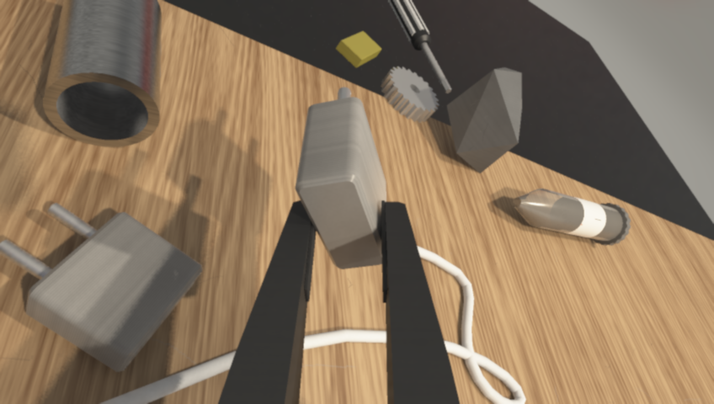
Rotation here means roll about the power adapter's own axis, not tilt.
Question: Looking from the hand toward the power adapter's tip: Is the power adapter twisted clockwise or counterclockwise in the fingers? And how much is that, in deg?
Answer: 14.5 deg counterclockwise
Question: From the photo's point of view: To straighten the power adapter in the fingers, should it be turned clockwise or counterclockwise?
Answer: clockwise
